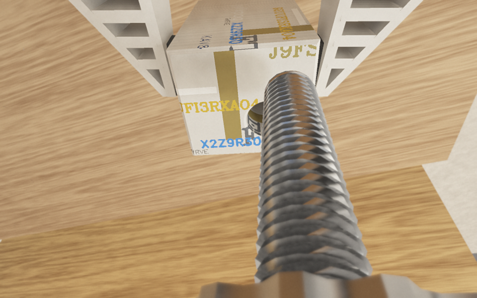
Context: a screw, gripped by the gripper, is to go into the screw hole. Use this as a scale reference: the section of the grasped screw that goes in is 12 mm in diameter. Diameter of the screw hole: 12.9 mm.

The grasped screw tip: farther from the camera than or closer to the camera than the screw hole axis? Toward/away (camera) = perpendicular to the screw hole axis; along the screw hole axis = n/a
closer

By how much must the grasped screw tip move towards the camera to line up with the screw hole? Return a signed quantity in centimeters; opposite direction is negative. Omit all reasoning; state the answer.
-1.4

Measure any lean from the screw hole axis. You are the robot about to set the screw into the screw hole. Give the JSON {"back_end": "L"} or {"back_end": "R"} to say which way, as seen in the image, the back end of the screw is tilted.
{"back_end": "L"}

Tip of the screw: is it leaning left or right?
Right.

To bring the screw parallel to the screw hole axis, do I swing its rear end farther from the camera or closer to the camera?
farther

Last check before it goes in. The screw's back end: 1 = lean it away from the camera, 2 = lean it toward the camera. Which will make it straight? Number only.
1

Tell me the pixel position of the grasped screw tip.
(289, 94)

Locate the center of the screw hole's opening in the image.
(267, 120)

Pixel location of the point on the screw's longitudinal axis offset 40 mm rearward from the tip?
(308, 253)

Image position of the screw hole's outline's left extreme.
(246, 124)

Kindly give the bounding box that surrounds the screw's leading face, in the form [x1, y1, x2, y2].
[264, 70, 314, 115]

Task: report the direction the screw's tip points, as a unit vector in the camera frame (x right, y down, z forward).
[0.10, -0.61, 0.79]

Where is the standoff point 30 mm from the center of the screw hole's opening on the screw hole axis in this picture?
(276, 198)

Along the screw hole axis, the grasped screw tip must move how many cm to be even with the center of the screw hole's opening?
1.2 cm

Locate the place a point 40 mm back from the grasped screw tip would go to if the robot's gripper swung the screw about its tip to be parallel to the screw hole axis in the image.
(333, 262)

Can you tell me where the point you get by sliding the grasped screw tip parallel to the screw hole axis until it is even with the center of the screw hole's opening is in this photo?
(283, 72)

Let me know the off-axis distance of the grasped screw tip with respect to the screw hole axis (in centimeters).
1.6 cm
